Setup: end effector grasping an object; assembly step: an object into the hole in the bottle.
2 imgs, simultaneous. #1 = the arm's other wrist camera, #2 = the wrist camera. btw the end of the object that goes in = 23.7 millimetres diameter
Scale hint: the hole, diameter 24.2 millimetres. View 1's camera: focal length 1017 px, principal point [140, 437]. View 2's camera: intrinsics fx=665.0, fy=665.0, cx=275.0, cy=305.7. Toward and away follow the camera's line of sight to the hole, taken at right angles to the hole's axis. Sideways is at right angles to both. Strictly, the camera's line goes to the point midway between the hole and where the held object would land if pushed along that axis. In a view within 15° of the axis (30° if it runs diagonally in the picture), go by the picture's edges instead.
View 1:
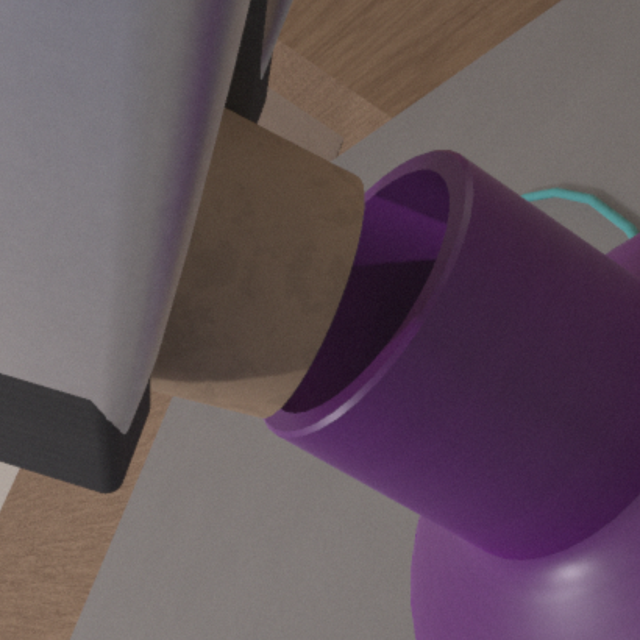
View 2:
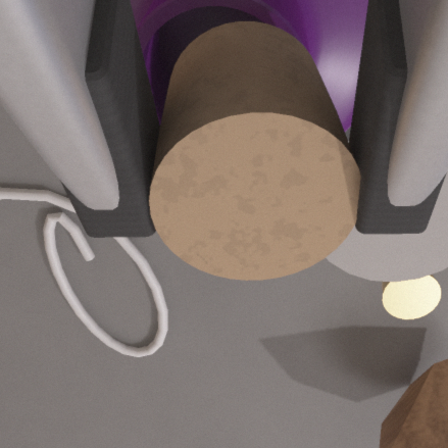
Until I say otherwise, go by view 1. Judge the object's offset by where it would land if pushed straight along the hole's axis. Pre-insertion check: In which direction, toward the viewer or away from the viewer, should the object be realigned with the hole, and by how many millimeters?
Away from the viewer, 3.6 mm
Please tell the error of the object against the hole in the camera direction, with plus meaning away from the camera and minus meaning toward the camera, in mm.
-3.6 mm
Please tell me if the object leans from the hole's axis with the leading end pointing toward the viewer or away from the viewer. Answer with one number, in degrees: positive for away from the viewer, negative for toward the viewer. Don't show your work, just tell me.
-6
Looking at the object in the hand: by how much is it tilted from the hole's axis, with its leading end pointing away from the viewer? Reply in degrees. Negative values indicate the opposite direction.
-6
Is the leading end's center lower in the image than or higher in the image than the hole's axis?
lower
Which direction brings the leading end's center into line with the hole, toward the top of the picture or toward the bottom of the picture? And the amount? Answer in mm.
up, 2.6 mm
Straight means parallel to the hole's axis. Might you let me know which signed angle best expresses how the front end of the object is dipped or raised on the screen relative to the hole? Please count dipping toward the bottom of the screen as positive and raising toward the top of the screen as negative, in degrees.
-11°
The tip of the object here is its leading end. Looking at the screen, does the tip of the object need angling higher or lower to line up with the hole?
Lower
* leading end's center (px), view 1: [304, 298]
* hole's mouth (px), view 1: [351, 291]
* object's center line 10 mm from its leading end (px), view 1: [193, 256]
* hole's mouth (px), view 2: [218, 92]
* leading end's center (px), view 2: [245, 95]
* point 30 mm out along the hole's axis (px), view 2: [202, 185]
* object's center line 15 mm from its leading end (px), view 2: [252, 158]
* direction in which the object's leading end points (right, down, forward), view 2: [-0.09, -0.75, 0.66]
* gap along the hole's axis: 4.8 mm
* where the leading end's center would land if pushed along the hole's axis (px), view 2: [246, 84]
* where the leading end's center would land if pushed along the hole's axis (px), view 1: [348, 325]
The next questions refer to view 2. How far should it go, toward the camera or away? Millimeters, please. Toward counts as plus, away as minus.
-2.0 mm
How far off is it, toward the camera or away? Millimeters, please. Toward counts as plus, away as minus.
+2.0 mm
